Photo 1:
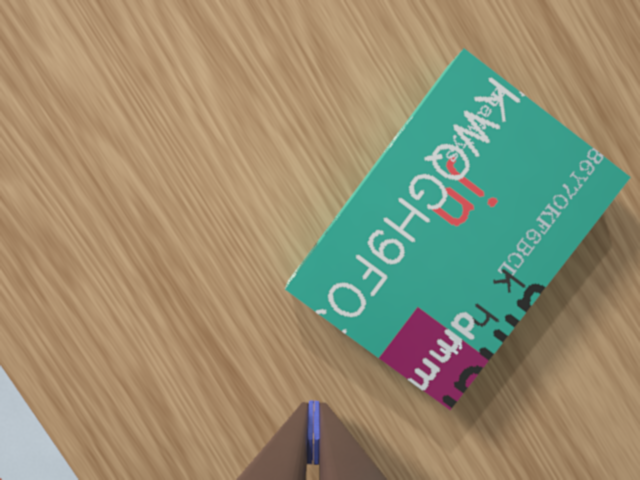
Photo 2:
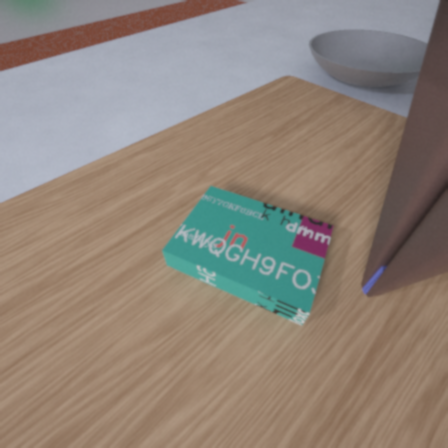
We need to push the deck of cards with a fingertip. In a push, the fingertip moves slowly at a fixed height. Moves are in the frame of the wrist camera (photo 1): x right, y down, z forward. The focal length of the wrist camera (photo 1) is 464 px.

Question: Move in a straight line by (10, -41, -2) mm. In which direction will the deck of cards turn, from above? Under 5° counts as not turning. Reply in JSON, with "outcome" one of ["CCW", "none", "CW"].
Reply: {"outcome": "CW"}
